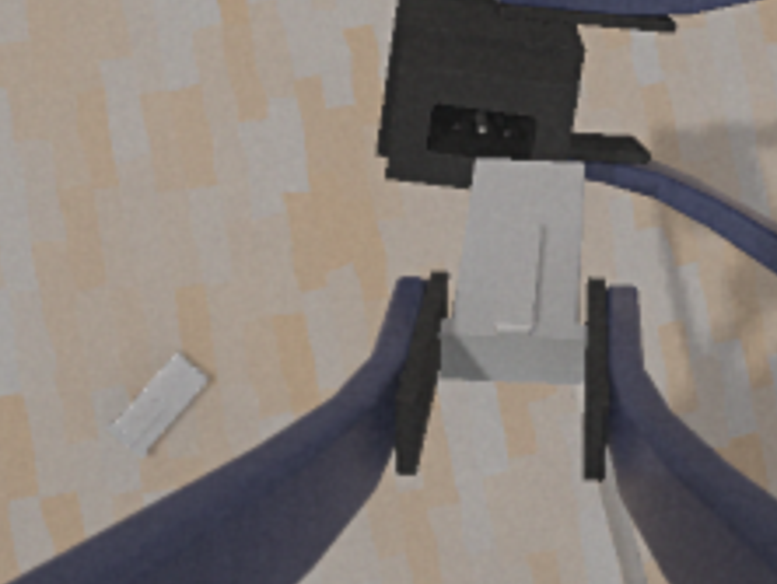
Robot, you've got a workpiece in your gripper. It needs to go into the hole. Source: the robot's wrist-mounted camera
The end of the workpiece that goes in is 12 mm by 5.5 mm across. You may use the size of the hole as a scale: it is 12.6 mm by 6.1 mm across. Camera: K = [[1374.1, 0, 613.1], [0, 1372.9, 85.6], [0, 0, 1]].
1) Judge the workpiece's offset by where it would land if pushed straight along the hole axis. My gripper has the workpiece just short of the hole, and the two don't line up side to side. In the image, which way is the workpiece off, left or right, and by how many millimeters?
Right, 4.8 mm
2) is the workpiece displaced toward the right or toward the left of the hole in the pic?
toward the right
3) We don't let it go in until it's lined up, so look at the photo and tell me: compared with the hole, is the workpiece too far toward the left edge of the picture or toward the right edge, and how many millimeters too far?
Toward the right edge, 4.8 mm
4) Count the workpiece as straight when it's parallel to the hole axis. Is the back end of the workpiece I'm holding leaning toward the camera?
No.
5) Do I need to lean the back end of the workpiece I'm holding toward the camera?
Yes.
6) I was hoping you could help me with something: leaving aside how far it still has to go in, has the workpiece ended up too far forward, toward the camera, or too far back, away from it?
back
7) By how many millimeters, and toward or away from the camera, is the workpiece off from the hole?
1.6 mm away from the camera.
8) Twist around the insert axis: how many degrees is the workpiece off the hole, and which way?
8°, counterclockwise
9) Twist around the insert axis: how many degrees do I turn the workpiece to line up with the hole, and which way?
8°, clockwise
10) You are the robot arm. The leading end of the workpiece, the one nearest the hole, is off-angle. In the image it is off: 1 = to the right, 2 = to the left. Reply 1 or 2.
1
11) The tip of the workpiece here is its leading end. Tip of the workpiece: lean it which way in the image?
Left
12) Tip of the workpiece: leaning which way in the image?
Right
